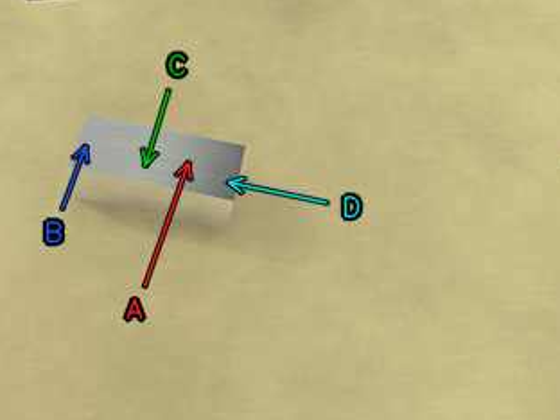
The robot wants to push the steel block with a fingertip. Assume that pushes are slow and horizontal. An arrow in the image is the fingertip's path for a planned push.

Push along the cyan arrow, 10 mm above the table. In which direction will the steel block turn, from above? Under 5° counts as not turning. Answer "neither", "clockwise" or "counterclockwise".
neither
